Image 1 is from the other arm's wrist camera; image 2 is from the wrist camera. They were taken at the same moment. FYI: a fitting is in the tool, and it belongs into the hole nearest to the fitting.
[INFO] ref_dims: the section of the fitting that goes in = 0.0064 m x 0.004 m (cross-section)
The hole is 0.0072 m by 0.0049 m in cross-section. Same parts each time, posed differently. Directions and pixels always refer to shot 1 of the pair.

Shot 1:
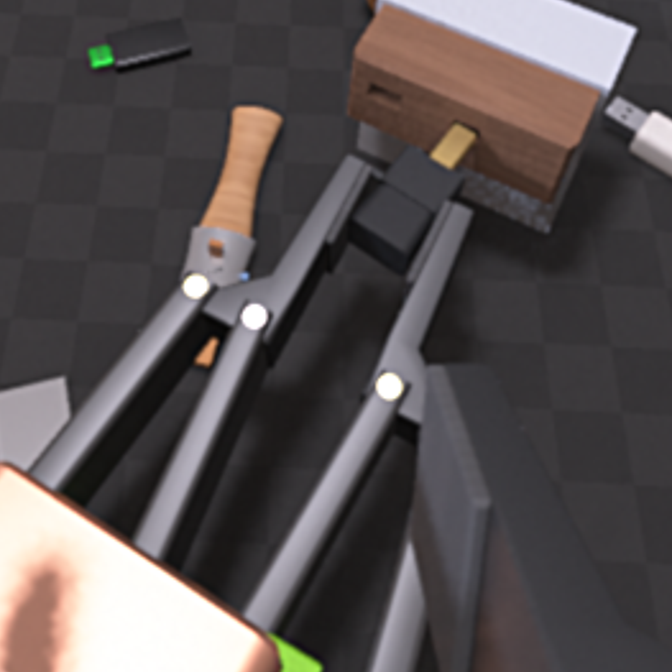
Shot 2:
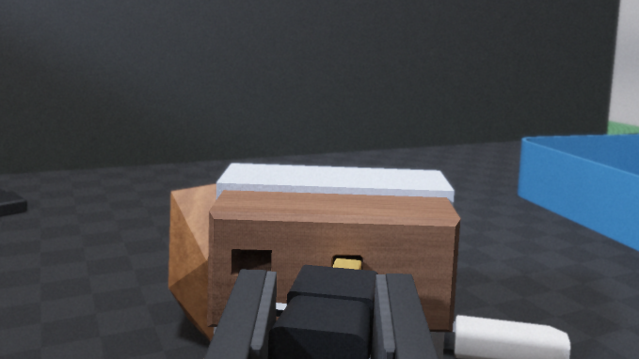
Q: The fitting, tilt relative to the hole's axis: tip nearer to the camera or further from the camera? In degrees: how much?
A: 1° nearer
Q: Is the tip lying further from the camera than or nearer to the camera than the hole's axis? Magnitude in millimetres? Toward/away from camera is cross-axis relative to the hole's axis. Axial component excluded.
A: 0.1 mm further
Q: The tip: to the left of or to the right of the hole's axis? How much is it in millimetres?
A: 0.2 mm right
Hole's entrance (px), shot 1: [465, 131]

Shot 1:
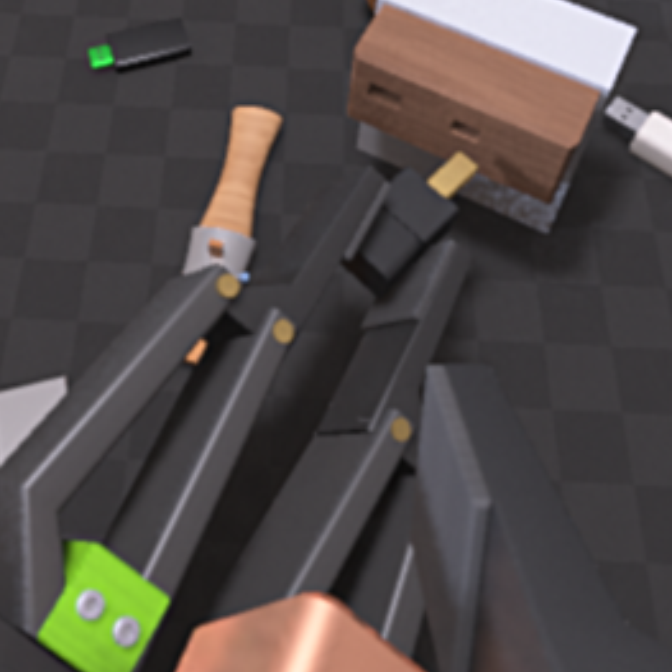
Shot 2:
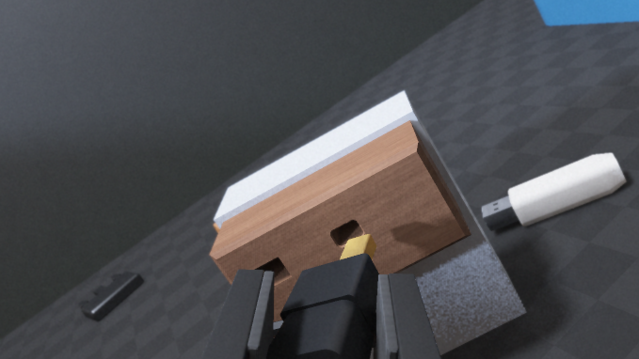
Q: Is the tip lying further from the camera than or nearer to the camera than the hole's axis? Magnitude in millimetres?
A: 0.7 mm nearer
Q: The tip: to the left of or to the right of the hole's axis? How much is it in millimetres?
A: 4.0 mm right
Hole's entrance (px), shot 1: [465, 131]

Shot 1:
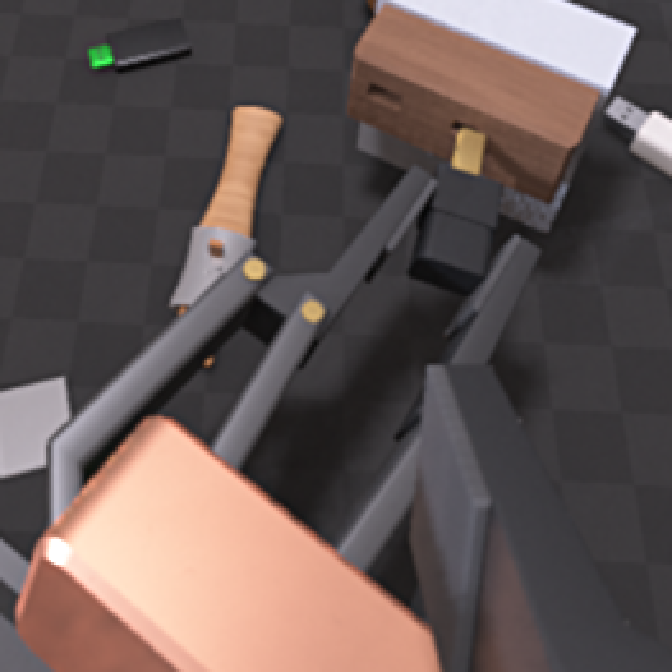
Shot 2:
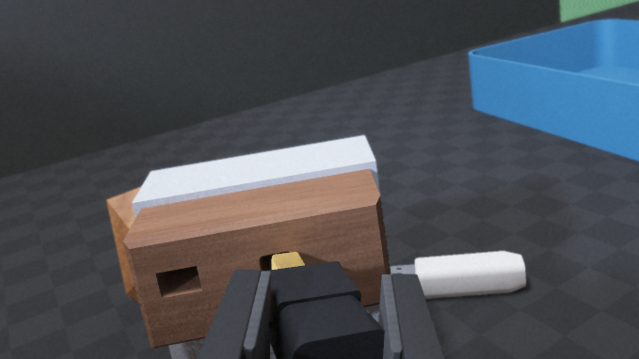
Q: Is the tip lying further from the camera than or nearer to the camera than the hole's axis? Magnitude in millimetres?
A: 1.4 mm nearer
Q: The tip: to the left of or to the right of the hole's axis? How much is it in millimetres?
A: 1.9 mm right
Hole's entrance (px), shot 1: [465, 131]
